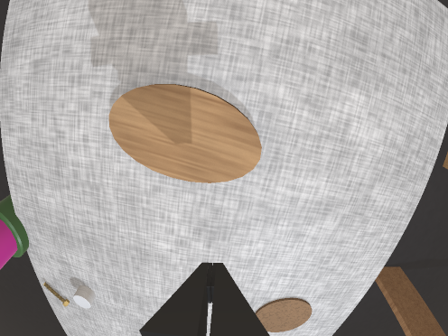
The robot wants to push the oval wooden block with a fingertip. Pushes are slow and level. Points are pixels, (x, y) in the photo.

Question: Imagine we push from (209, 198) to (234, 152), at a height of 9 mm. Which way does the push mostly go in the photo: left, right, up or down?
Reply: up

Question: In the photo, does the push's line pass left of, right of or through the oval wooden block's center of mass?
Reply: Right of it

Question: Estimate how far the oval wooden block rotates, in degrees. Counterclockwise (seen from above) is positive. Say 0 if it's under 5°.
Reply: 27
